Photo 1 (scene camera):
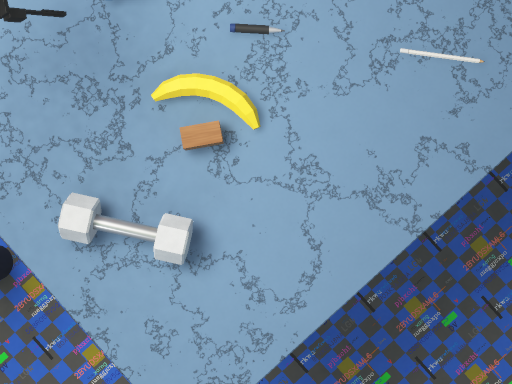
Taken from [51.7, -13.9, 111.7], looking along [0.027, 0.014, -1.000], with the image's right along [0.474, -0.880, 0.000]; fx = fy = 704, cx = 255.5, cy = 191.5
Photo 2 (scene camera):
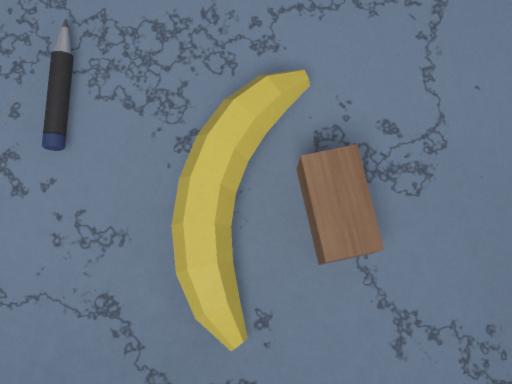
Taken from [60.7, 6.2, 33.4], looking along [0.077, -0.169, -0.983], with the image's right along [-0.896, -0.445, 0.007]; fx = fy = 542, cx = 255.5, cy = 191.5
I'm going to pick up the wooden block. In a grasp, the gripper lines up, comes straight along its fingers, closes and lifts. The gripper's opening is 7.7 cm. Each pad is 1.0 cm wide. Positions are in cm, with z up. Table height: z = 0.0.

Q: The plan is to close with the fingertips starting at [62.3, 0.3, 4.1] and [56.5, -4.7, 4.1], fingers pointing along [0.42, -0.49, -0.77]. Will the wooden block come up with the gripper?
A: No.
